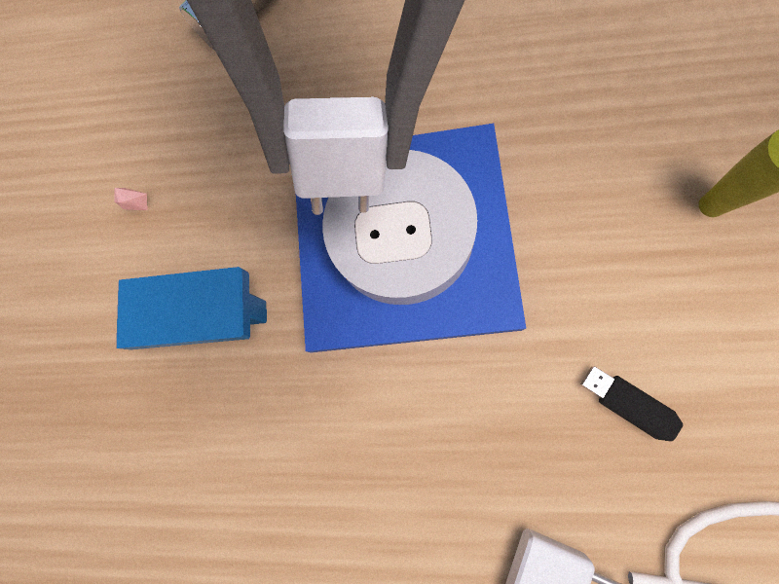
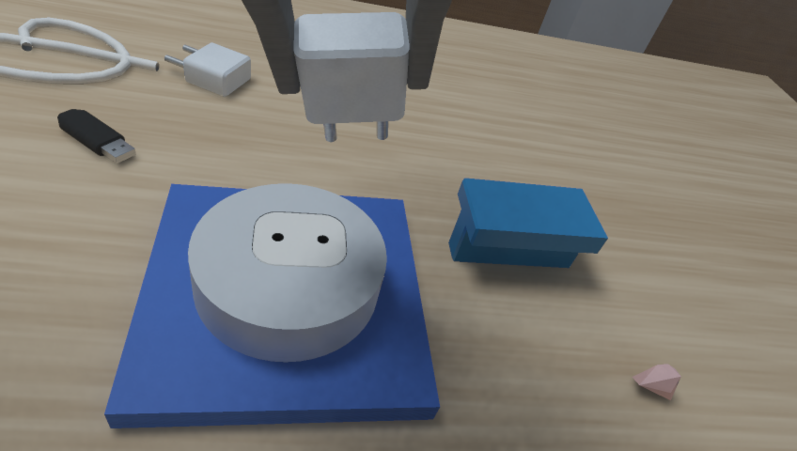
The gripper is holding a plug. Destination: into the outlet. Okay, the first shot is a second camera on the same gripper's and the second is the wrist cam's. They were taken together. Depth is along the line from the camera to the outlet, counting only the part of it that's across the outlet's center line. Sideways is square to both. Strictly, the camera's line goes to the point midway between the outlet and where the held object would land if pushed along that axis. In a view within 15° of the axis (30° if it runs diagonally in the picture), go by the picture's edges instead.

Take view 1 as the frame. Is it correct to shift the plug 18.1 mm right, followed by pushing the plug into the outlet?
No. Tilt the plug's upper end 15° left and 13° to the near side, pivoting on its leading end. Then make that move, and guide it straight in.
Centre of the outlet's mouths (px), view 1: (392, 232)
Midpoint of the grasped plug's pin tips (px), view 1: (340, 210)
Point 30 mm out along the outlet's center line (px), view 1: (386, 211)
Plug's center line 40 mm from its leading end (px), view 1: (336, 136)
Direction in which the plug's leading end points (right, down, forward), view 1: [-0.04, 0.47, 0.88]
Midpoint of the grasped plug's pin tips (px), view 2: (356, 137)
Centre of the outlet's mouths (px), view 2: (300, 238)
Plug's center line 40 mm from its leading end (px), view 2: (352, 55)
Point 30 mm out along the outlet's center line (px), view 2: (305, 185)
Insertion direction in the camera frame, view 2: [-0.20, 0.70, 0.69]
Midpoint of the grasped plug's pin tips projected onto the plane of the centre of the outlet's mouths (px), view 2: (340, 231)
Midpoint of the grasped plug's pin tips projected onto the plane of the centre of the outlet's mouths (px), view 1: (360, 245)
